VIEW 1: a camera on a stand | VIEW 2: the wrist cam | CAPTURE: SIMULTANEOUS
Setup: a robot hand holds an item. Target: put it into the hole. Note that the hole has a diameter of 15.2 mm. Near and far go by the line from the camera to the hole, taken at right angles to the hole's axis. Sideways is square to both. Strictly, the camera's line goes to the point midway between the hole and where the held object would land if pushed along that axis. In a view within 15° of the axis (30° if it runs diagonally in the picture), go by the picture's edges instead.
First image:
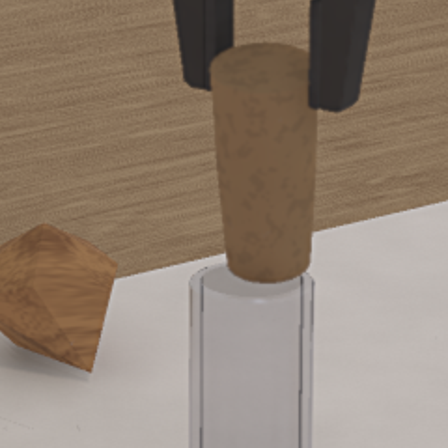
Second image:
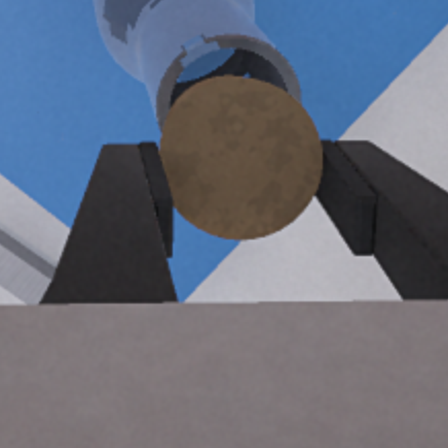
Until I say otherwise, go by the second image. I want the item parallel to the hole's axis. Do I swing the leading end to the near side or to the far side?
near side

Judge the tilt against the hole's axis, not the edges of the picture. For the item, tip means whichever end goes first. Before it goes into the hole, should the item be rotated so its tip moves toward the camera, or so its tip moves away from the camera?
It should be rotated so its tip moves toward the camera.

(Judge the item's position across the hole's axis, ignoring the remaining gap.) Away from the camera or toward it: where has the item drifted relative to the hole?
Away from it
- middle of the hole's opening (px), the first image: (252, 279)
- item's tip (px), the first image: (268, 261)
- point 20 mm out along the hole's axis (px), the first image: (253, 150)
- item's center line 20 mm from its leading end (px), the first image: (265, 144)
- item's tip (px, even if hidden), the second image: (219, 128)
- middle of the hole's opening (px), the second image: (229, 106)
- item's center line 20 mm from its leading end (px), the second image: (230, 145)
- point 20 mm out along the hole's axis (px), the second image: (258, 158)
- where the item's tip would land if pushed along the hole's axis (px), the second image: (216, 122)
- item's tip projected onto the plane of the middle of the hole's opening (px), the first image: (268, 277)
